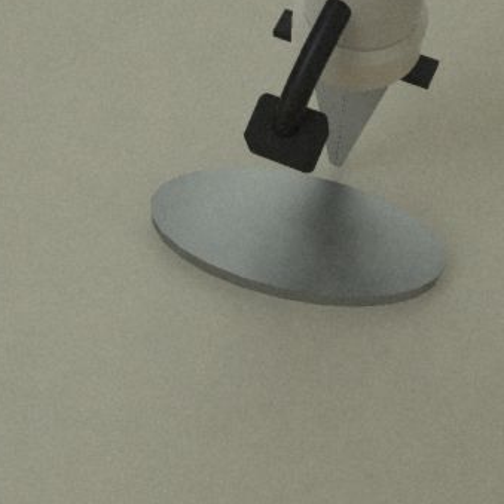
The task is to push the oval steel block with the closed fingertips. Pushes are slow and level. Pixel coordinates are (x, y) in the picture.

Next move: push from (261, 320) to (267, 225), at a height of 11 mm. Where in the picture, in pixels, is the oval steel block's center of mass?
(294, 235)

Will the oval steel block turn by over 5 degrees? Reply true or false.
true
